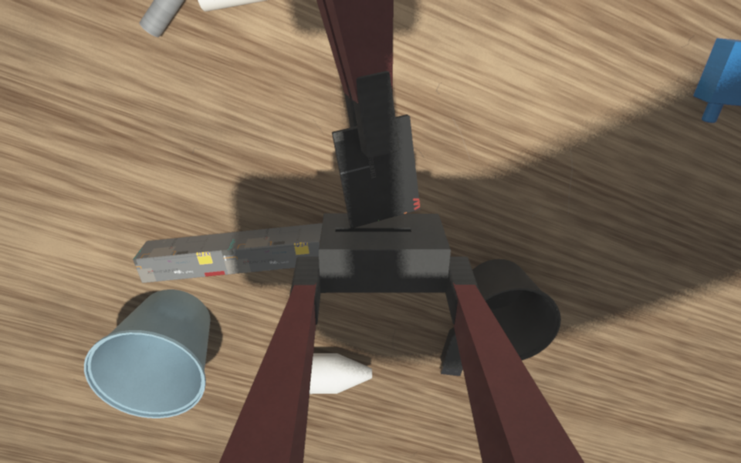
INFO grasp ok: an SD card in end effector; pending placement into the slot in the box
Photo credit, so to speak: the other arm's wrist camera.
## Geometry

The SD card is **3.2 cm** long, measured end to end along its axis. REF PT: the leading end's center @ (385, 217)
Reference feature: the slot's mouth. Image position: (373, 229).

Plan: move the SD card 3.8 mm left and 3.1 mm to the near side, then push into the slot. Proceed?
Not yet. Swing the SD card's tail end 9° right, pivoting on its leading end. Turn it 15° clockwise, as seen from its tail end. Then make that move, and slide it straight in.

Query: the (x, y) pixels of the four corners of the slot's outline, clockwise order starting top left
(335, 227), (410, 227), (411, 232), (335, 231)

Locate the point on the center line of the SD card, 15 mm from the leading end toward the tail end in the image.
(378, 176)

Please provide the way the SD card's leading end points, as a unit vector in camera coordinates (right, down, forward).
[0.15, 0.86, 0.48]

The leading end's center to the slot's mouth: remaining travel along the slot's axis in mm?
2.9 mm

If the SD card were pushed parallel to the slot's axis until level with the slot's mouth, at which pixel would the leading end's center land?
(385, 225)
